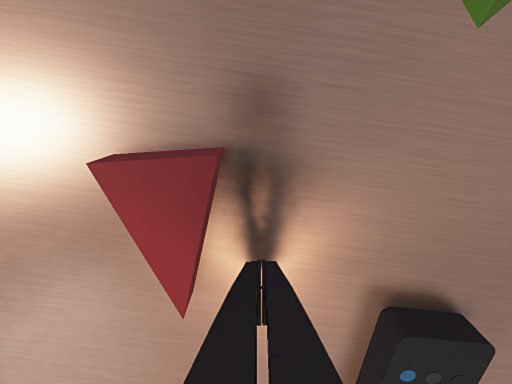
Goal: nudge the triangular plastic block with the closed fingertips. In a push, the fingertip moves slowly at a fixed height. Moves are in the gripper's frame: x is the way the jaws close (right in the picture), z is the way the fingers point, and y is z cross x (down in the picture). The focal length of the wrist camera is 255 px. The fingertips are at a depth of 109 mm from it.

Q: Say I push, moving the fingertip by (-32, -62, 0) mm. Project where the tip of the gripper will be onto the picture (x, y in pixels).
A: (169, 128)

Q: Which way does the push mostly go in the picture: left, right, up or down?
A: up

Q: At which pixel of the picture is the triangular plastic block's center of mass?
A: (171, 211)

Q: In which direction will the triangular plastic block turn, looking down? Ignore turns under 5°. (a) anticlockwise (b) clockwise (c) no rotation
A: a

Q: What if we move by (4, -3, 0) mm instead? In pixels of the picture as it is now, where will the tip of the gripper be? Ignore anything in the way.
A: (270, 271)

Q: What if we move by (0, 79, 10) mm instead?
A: (262, 382)

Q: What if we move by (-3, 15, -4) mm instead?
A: (253, 311)
